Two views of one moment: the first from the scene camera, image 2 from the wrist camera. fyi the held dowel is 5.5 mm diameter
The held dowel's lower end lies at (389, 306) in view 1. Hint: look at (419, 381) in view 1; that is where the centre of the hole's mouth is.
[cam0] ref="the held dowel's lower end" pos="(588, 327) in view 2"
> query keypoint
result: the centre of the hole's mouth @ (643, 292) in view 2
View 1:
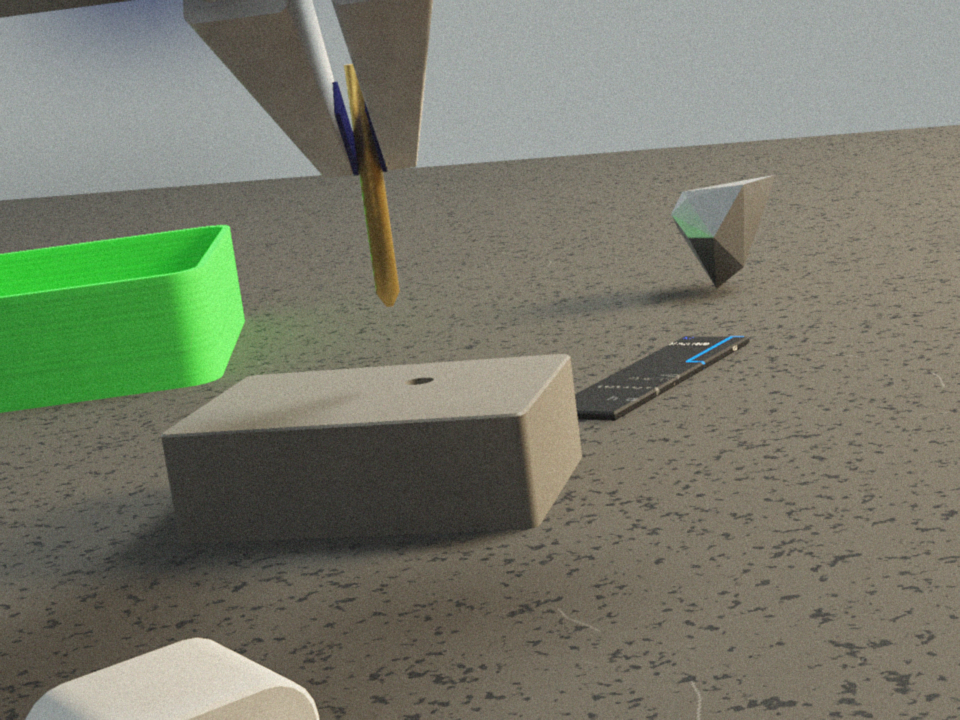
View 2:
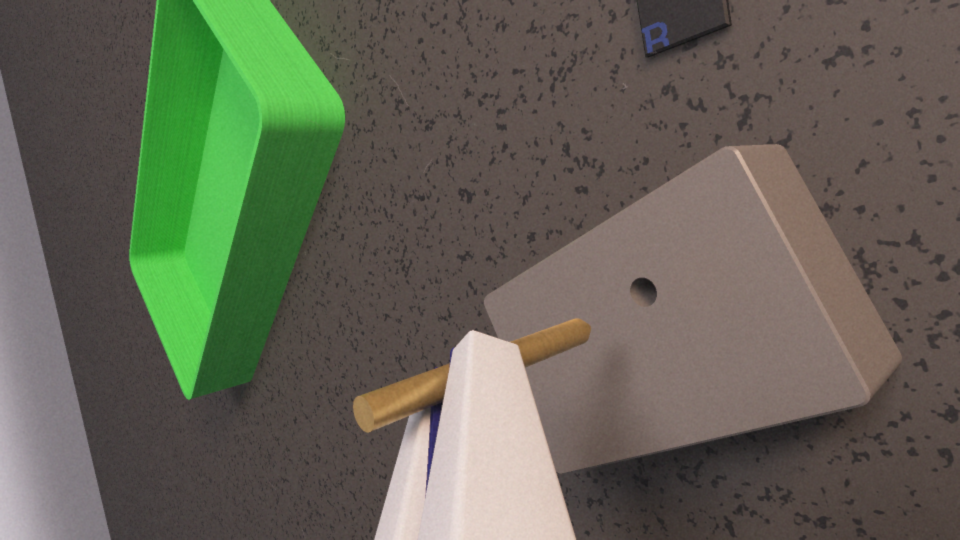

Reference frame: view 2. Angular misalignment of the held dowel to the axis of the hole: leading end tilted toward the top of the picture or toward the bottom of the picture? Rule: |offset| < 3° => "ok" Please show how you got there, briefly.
Leading end at (588, 327)
50 mm back along its center line: (399, 400)
If it were straight, that would be at (399, 400)
The difference has a component of 0.0 px toward the bottom of the picture
At about 6.49 px/mm, that's 0.0 / 6.49 = 0.0 mm
Its rear end leans asin(0.0 / 50) = 0° that way
So: ok
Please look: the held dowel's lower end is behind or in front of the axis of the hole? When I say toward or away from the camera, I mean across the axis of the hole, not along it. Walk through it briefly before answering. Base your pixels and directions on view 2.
View 2: leading end at (588, 327), hole at (643, 292)
View 1: leading end at (389, 306), hole at (419, 381)
Let g be the gap along the axis, d the offset away from view 2's camera, and s the offset downward in view 2
s ≈ 3.1 mm
In view 2 it looks 13.4 mm out along the axis: 0.54 g + 0.84 d - 0.02 s = 13.4
In view 1 it looks 18.4 mm out along the axis: 0.98 g + 0.08 d - 0.21 s = 18.4
Solving: g = 19.1 mm, d = 3.7 mm
So: behind
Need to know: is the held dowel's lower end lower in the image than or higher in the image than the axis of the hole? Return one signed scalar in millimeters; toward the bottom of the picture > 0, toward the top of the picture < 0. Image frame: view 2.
3.1
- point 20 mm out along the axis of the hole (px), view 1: (408, 299)
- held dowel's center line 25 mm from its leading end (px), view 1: (374, 201)
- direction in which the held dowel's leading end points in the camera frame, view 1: [0.13, 0.97, 0.22]
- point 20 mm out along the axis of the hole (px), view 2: (593, 310)
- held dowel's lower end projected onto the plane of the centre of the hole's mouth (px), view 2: (636, 309)
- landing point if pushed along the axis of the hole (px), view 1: (400, 385)
